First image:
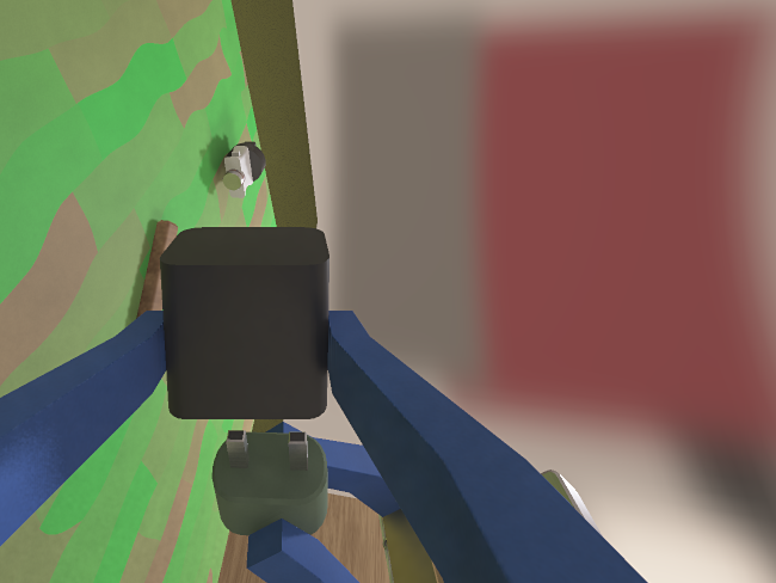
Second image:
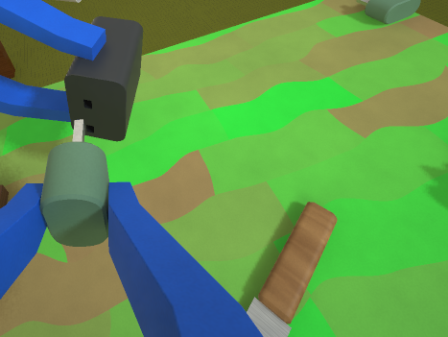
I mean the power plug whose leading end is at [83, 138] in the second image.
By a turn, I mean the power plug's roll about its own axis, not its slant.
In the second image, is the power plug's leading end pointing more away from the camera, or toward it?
Away
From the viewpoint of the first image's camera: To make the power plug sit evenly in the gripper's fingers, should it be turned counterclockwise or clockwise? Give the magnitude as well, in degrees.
Counterclockwise, 3.5°
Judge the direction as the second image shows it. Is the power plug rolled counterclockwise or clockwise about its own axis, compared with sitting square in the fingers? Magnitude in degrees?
Counterclockwise, 3.5°
